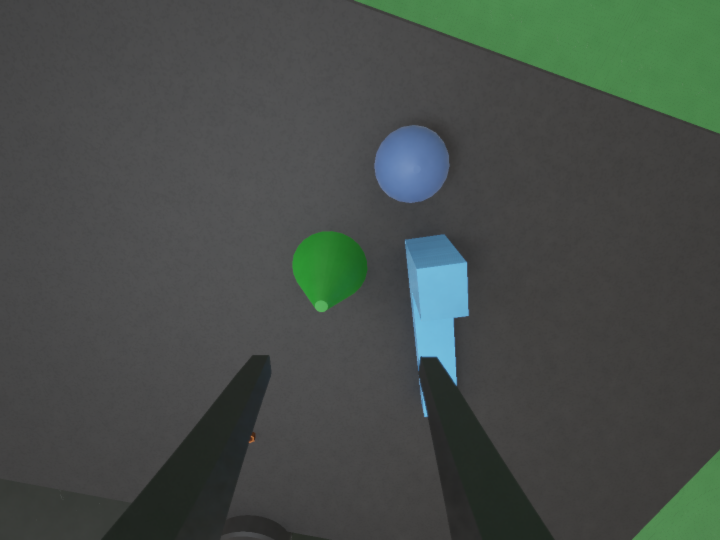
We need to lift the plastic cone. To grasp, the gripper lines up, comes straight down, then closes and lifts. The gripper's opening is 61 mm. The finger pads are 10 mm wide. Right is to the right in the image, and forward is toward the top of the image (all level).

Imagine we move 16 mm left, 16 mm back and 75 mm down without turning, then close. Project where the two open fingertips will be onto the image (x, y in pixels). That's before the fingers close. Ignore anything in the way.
(276, 308) and (373, 309)

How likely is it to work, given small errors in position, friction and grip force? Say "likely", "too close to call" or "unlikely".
too close to call

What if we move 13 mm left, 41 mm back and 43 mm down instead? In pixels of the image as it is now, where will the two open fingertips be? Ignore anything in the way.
(273, 374) and (379, 374)

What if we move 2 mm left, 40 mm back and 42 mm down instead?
(291, 374) and (398, 375)
